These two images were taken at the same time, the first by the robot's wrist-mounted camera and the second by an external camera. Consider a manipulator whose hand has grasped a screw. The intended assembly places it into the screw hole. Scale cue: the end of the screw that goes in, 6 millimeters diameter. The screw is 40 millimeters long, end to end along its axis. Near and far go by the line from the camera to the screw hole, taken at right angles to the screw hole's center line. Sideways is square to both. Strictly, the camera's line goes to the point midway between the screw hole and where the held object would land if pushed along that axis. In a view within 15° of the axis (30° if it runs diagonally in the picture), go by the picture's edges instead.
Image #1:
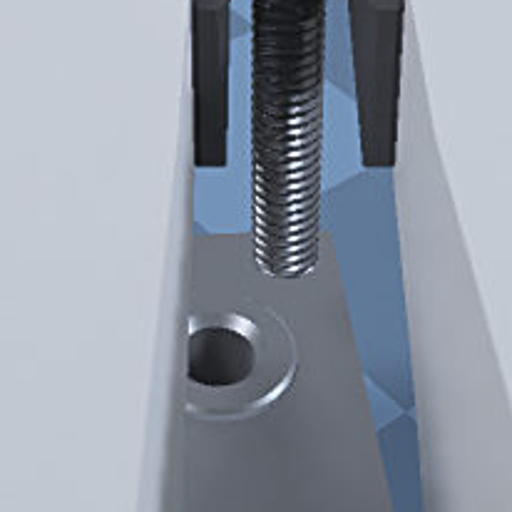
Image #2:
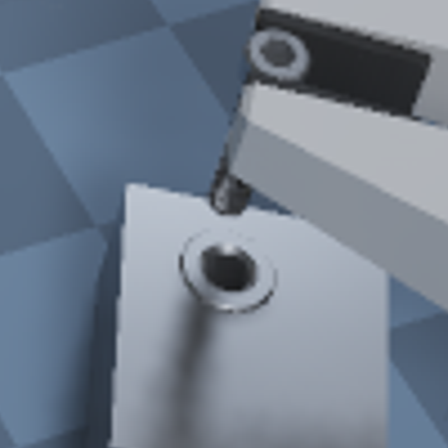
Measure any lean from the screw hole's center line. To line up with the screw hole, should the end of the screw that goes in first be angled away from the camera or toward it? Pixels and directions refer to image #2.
toward
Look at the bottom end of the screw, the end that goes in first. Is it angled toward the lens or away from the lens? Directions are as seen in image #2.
away
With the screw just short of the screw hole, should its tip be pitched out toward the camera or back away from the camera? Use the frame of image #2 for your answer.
Out toward the camera
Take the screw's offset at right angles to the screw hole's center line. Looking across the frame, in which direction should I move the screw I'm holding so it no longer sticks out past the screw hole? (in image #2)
To the right.
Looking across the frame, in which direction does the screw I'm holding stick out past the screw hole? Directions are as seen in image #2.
To the left.
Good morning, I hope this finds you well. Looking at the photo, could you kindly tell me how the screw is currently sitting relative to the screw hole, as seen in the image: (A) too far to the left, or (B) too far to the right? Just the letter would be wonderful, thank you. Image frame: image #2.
A
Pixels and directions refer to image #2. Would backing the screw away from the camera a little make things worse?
Yes
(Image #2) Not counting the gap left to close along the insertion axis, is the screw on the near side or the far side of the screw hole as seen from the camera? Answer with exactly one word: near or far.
far
